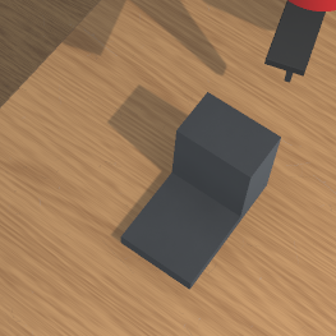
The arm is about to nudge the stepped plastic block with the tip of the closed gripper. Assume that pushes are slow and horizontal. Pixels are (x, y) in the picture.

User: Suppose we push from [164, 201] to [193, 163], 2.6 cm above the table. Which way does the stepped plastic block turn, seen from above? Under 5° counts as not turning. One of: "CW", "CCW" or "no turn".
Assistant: CW
